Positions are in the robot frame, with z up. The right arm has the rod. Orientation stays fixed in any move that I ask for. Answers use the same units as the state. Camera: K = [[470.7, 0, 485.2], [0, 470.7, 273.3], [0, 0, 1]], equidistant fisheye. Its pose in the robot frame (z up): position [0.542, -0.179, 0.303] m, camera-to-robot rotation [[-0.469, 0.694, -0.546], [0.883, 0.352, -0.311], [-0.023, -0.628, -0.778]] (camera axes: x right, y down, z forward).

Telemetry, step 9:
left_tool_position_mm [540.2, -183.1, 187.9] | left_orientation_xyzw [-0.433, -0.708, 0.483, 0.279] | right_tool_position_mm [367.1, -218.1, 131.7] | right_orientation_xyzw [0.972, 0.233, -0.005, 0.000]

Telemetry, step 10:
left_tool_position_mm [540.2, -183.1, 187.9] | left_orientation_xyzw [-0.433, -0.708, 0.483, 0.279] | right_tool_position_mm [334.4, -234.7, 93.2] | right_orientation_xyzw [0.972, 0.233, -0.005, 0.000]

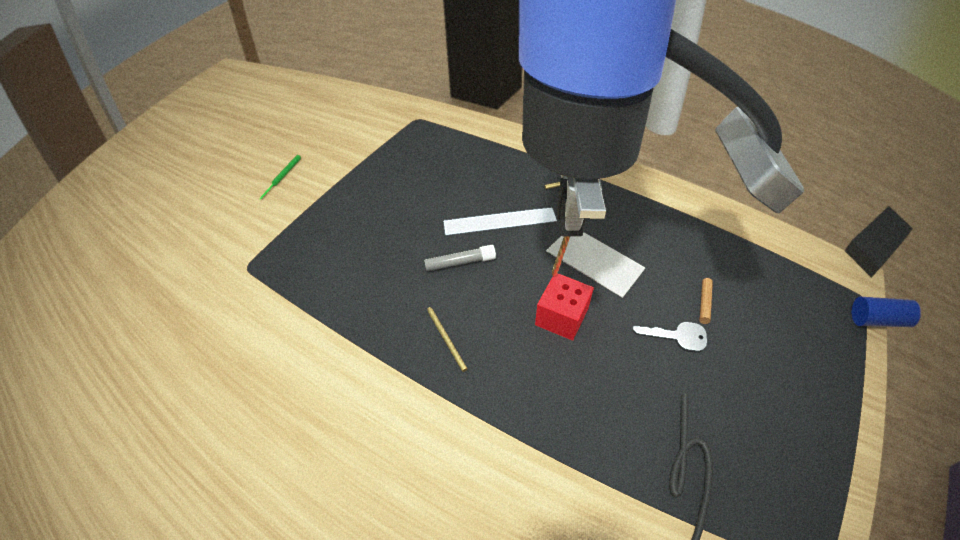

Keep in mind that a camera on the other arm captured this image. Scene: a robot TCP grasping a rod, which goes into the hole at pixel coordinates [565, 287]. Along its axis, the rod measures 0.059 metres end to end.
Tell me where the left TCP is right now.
[540.2, -183.1, 187.9]
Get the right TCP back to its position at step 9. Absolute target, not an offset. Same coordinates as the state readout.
[367.1, -218.1, 131.7]
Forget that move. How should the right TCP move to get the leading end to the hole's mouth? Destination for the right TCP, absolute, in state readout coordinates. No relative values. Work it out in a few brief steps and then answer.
Now at [334.4, -234.7, 93.2]
Move by [3.9, 11.0, -3.7]
x: 334.4 + 3.9 = 338.3
y: -234.7 + 11.0 = -223.7
z: 93.2 - 3.7 = 89.5
Answer: [338.3, -223.7, 89.5]
